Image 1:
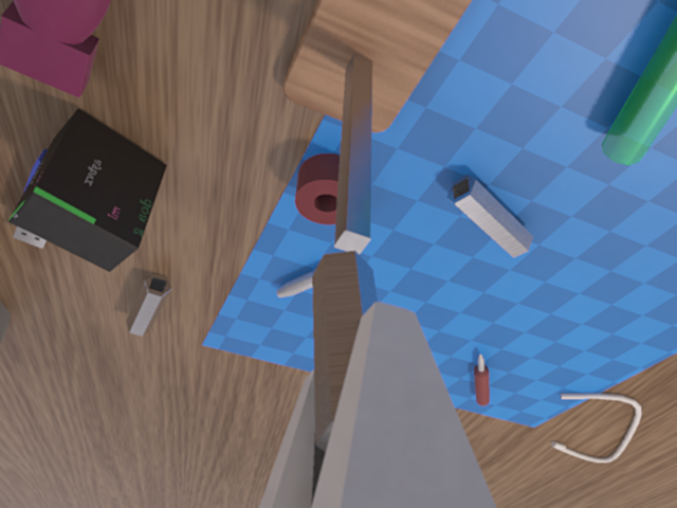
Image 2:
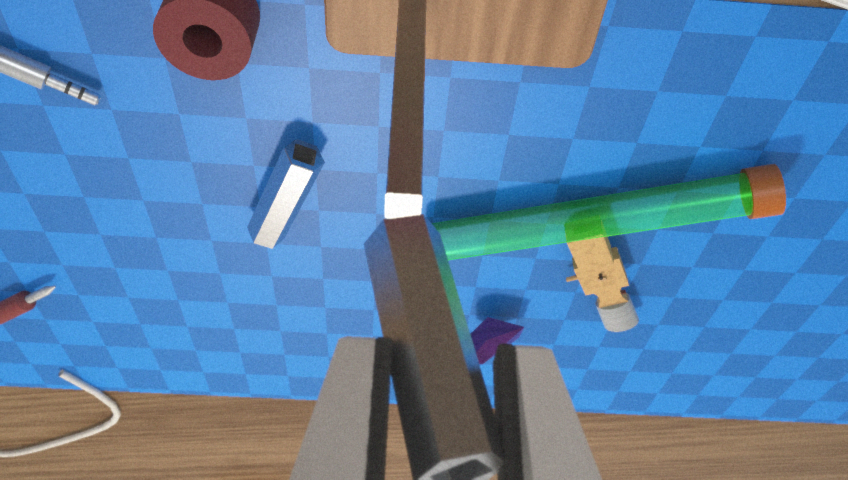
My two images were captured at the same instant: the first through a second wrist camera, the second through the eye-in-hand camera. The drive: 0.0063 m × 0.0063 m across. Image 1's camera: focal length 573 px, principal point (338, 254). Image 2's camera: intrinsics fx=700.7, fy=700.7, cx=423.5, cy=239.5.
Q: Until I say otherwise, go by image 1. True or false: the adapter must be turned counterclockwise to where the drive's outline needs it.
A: False
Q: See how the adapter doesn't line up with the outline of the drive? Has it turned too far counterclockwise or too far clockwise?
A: counterclockwise
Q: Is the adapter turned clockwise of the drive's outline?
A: No.
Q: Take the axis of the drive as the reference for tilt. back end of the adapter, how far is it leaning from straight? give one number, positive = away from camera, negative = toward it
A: -12°
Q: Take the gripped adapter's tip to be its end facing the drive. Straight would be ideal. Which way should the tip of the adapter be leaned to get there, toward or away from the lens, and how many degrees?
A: Toward the lens, 12°
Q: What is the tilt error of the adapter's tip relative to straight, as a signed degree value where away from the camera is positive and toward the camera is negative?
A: +12°
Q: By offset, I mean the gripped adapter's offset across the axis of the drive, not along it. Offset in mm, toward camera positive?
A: 1 mm
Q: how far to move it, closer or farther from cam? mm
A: farther, 1 mm
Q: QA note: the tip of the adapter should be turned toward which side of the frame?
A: Right
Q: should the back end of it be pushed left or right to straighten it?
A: left
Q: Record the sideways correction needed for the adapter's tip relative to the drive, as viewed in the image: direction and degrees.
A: Right, 5°
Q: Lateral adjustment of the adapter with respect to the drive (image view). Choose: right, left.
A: Right
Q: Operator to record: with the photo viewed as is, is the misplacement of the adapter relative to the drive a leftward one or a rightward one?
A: Leftward
